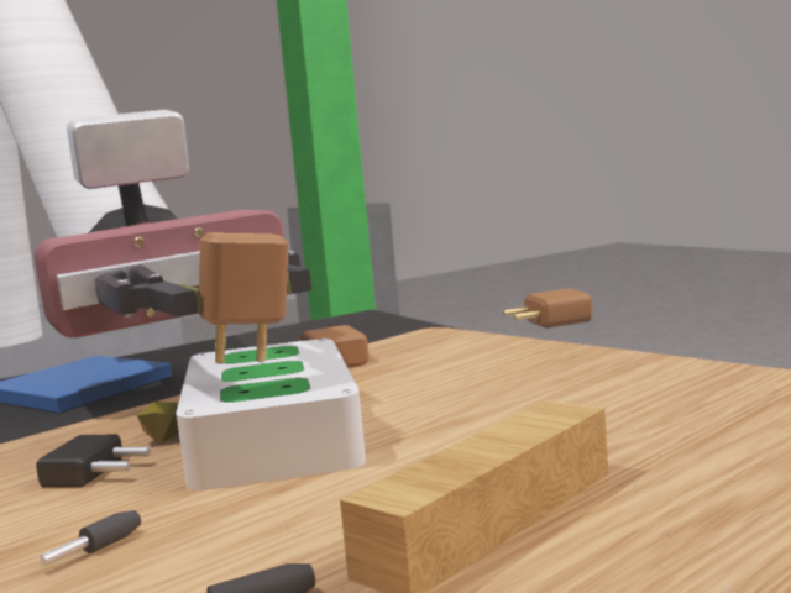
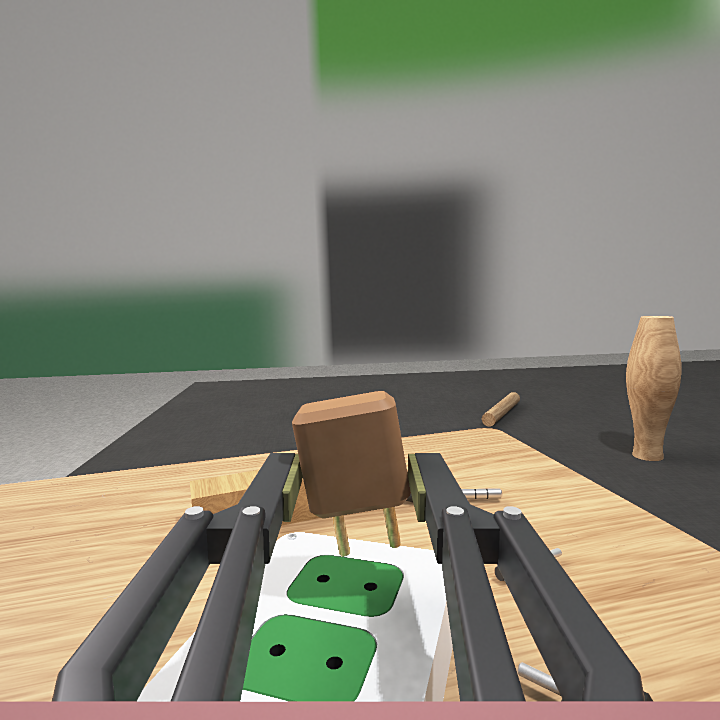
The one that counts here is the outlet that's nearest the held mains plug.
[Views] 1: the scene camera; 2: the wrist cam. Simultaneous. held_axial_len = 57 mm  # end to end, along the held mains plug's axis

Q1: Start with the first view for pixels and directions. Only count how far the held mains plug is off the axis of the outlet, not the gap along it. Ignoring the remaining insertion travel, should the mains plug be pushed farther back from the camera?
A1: Yes.
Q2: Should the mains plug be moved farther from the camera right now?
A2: Yes
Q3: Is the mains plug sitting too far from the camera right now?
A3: No
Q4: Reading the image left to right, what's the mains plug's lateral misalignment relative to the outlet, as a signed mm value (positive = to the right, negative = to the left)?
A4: -9.4 mm
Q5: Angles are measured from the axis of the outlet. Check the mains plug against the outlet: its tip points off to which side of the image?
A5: Left
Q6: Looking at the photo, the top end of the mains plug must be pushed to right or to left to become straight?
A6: left
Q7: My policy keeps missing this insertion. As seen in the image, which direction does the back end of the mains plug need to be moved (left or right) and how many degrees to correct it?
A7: Left, 8 degrees
